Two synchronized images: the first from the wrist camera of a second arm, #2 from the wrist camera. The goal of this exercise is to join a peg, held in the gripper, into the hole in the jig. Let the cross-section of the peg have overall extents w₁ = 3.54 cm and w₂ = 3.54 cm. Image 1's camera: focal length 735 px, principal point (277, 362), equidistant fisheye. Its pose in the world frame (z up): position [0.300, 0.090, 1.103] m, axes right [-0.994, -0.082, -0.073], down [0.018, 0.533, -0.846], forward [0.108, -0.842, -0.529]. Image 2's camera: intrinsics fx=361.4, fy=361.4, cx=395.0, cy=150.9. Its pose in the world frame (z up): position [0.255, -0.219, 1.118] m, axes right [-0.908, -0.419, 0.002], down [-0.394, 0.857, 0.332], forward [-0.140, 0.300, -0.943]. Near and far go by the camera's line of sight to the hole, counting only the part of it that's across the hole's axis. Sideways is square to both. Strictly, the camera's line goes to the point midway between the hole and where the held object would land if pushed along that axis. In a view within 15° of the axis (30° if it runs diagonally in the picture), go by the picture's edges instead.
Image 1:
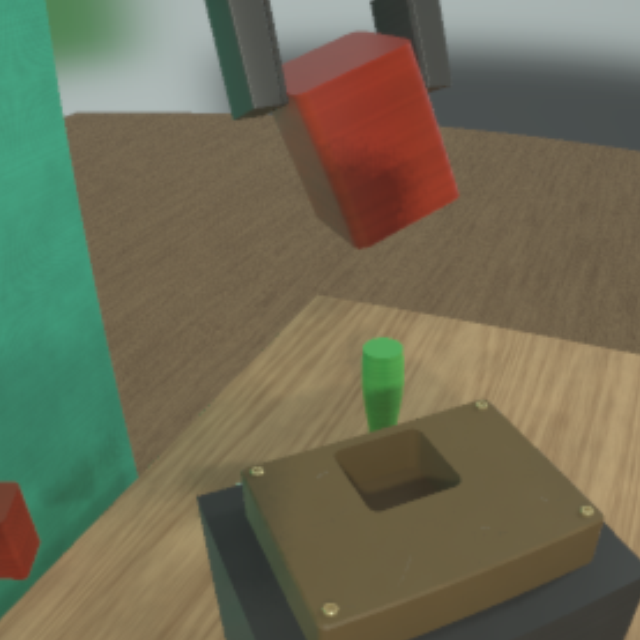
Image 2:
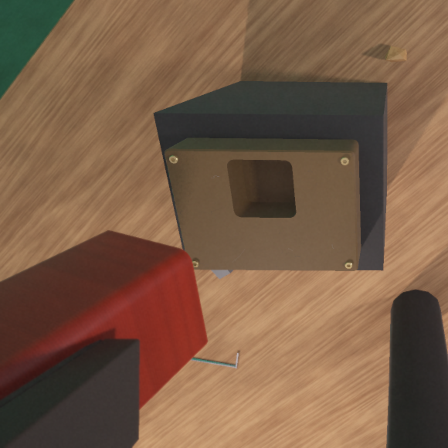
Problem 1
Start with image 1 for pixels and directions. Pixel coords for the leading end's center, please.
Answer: (385, 204)
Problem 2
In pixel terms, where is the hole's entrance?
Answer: (396, 467)
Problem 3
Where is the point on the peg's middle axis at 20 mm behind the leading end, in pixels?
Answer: (363, 146)
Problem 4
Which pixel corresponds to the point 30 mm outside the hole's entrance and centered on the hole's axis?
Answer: (398, 398)
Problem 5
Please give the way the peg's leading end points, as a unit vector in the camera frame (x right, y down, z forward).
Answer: [0.38, 0.73, 0.57]
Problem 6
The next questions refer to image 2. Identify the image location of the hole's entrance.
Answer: (262, 189)
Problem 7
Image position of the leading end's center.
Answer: (155, 288)
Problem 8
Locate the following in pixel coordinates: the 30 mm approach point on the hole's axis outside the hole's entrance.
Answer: (240, 216)
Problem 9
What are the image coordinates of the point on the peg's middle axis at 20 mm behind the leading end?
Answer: (84, 338)
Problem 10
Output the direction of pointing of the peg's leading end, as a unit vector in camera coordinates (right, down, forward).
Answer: [0.32, -0.30, 0.90]
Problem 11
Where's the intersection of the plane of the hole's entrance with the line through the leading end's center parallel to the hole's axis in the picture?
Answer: (261, 172)
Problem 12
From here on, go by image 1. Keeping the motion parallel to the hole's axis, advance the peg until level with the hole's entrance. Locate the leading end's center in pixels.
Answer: (384, 450)
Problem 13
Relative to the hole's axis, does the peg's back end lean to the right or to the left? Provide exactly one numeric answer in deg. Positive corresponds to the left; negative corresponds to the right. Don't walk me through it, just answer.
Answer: 17
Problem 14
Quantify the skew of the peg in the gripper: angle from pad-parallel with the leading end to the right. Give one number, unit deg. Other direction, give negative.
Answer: 19
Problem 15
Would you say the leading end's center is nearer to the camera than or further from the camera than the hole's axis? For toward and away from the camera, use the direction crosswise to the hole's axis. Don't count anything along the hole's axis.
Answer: further
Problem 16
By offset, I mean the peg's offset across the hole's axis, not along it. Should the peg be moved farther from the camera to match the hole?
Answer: No
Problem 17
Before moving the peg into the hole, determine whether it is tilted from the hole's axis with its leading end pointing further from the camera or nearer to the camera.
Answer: further
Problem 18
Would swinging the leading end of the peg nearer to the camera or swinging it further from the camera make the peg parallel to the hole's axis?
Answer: nearer
